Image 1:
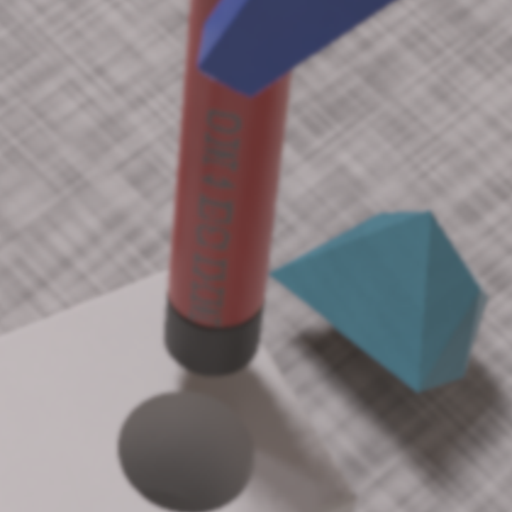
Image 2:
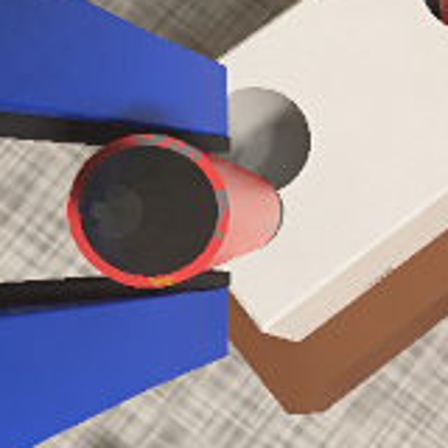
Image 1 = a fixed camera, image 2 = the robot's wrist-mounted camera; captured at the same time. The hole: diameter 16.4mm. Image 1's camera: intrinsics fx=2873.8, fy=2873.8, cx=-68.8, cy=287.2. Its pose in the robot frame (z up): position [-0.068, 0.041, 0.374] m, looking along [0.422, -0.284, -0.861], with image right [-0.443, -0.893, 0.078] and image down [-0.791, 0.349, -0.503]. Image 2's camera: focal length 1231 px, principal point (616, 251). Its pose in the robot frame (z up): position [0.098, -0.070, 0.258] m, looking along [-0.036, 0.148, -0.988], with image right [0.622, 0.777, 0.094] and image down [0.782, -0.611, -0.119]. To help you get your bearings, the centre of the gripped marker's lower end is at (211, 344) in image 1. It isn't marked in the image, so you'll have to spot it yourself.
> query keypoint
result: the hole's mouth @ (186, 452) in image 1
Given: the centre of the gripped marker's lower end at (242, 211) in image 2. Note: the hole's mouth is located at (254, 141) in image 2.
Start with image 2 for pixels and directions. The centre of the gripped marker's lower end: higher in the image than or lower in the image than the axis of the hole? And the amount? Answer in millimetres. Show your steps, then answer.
Bottom at (242, 211), hole at (254, 141)
Gap along the axis ≈ 6.2 mm
Pushed straight in, it lands at (251, 218)
Its miss has a component of 77.0 px toward the bottom of the picture
Scale that way ≈ 6.74 px/mm
Offset = 77.0 / 6.74 = 11.4 mm
Answer: lower, 11.4 mm
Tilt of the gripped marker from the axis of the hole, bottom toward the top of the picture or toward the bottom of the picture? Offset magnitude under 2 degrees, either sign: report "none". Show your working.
Bottom at (242, 211)
50 mm back along its center line: (201, 211)
If it were straight, that would be at (139, 136)
The difference has a component of 72.5 px toward the bottom of the picture
At about 9.78 px/mm, that's 72.5 / 9.78 = 7.4 mm
Its upper end leans asin(7.4 / 50) = 9° that way, so its bottom points toward the top of the picture
Answer: up
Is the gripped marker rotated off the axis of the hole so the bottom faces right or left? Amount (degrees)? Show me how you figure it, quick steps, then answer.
Bottom at (242, 211)
50 mm back along its center line: (201, 211)
If it were straight, that would be at (139, 136)
The difference has a component of 62.4 px right
At about 10.2 px/mm, that's 62.4 / 10.2 = 6.1 mm
Its upper end leans asin(6.1 / 50) = 7° that way, so its bottom points left
Answer: left, 7 degrees
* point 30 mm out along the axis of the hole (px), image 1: (228, 326)
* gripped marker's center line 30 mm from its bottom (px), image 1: (228, 171)
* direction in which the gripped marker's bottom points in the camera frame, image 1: [0.01, 0.64, 0.76]
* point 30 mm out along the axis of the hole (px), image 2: (206, 90)
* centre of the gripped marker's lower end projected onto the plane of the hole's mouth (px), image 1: (202, 369)
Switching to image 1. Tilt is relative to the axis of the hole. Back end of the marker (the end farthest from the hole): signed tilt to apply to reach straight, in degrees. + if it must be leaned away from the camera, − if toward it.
-8°
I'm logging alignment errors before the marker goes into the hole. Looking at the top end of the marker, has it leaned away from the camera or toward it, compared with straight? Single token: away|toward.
away
